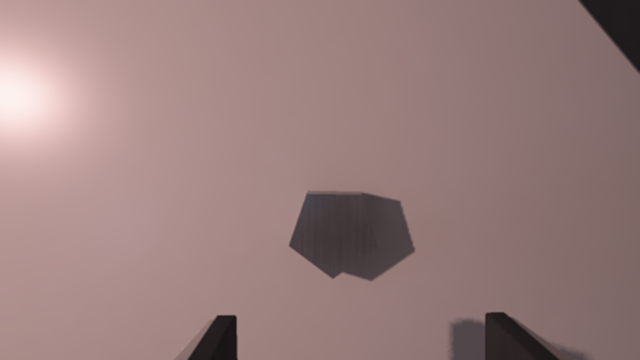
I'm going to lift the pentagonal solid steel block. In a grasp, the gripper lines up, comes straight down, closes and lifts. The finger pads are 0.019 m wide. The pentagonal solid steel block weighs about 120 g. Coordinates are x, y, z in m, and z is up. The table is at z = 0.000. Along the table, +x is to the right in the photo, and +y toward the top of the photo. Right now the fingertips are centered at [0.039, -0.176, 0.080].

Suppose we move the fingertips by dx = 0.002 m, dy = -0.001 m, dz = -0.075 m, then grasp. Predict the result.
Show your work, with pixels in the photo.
Open fingertips: [272, 283] and [430, 282]
Their height above the table: 0.005 m
Way in: clear.
The fingers overlap it by 0.012 m from their tips.
They only catch its edge, so the first finger pushes it aside.
Answer: A finger catches its edge, and pushes it aside.

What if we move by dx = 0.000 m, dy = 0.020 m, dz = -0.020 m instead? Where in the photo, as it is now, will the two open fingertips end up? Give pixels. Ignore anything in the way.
[248, 264] and [464, 262]

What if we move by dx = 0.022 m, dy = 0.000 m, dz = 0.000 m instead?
[313, 352] and [560, 349]

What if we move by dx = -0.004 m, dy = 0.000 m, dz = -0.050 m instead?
[251, 298] and [430, 297]

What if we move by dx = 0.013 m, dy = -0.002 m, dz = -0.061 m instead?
[295, 295] and [464, 294]

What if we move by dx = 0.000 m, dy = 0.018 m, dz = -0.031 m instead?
[253, 265] and [454, 263]
